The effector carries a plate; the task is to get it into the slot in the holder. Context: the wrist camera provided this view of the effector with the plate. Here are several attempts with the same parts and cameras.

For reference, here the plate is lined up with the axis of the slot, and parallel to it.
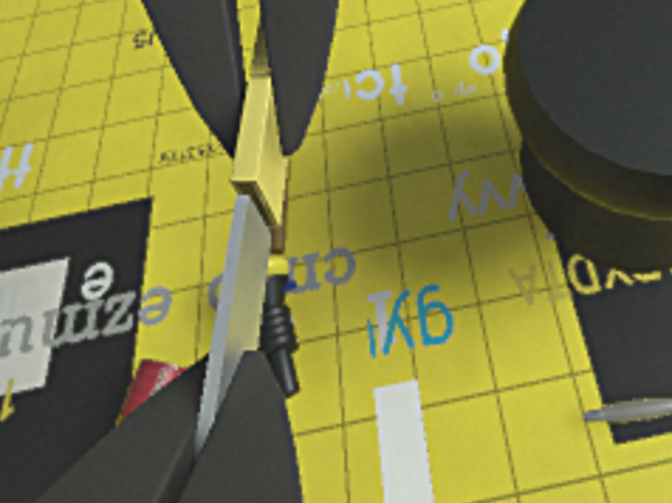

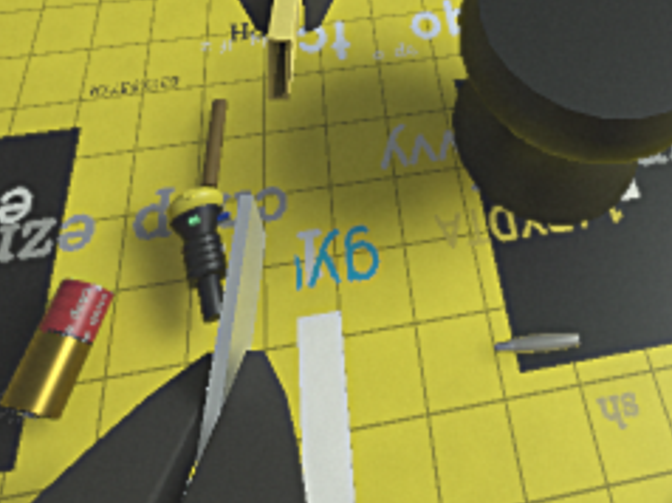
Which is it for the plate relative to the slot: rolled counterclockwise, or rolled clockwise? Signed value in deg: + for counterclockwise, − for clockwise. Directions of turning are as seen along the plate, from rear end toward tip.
6
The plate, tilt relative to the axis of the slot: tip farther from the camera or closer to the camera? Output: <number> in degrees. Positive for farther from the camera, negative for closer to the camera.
0
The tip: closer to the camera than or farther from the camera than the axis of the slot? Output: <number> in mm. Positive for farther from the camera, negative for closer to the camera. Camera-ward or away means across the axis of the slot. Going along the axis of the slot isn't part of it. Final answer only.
11
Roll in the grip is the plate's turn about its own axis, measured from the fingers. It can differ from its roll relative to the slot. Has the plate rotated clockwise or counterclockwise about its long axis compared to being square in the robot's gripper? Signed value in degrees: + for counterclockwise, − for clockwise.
-5

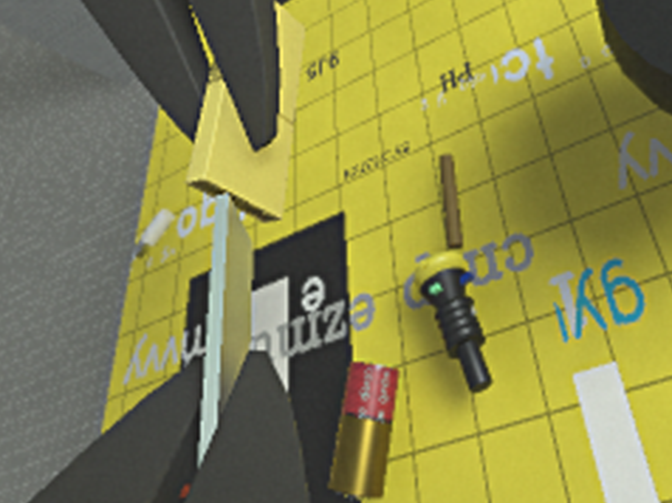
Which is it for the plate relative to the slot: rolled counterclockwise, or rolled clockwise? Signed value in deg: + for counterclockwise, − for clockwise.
-25
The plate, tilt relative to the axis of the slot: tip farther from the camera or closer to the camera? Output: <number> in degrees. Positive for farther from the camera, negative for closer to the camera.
7
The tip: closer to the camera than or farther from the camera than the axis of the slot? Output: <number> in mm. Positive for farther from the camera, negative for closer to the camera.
-2
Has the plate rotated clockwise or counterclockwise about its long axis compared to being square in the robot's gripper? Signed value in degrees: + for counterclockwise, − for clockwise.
0
